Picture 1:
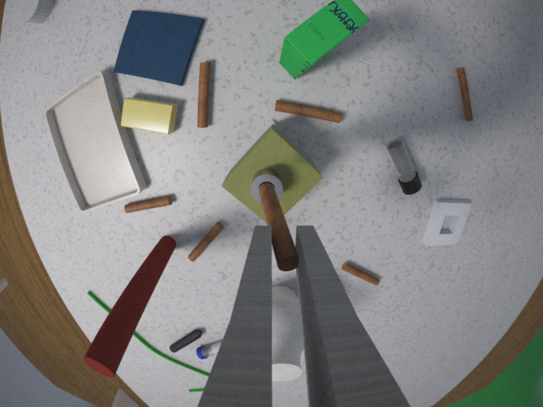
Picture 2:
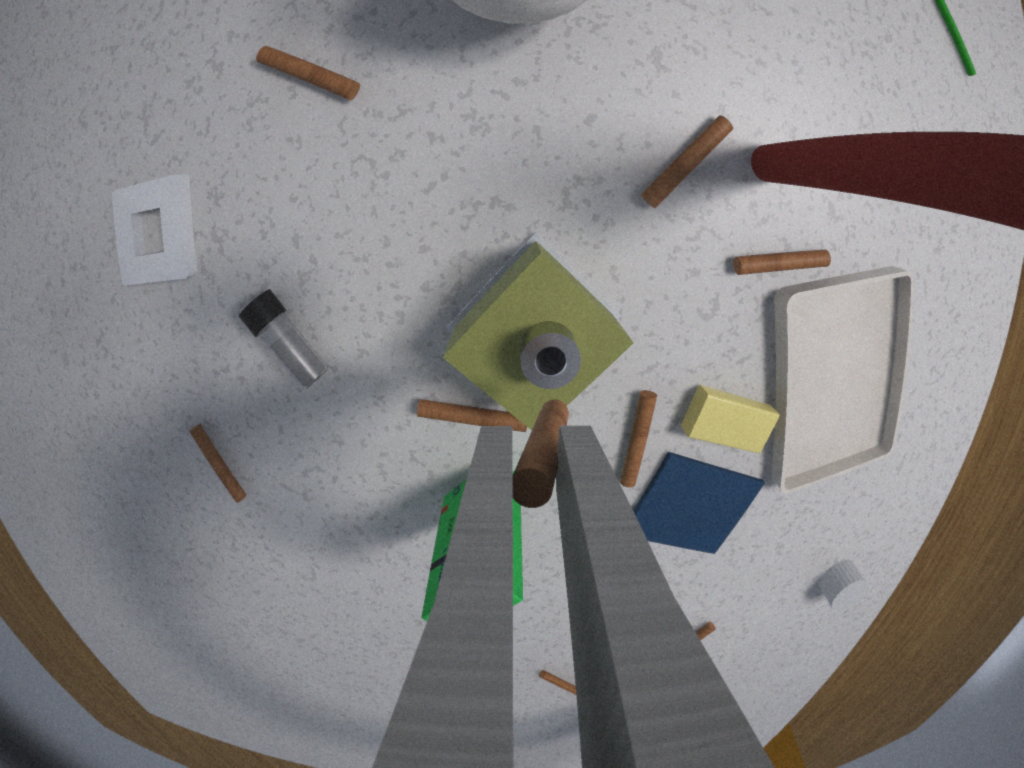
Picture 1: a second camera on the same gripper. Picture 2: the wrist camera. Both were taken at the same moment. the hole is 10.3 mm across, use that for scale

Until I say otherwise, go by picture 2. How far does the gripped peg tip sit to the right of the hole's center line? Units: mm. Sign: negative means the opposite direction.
-2.0
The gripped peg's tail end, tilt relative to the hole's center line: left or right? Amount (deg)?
7.6 deg left
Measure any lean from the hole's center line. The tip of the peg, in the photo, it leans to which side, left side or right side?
right
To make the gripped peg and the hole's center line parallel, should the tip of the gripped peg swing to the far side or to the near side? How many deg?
13.1 deg to the near side
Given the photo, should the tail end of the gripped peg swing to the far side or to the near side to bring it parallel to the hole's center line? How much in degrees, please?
13.1 deg to the far side
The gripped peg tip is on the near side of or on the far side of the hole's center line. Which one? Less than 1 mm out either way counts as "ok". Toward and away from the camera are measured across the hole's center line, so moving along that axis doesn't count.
Far side
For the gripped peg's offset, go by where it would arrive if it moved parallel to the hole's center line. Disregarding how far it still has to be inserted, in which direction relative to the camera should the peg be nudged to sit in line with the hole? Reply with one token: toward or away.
toward
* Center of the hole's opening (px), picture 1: (266, 189)
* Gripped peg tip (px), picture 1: (266, 190)
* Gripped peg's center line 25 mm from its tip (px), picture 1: (275, 218)
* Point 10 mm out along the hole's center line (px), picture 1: (266, 195)
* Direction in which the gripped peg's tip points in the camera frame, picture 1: [-0.18, -0.57, 0.80]
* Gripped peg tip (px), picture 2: (554, 413)
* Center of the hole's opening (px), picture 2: (551, 361)
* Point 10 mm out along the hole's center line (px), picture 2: (553, 373)
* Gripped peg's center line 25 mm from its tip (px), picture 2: (545, 441)
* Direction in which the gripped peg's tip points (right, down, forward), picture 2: [0.18, -0.22, 0.96]
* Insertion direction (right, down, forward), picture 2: [0.00, -0.41, 0.91]
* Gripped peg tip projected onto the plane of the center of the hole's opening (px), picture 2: (549, 383)
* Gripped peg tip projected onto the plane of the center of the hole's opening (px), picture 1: (267, 177)
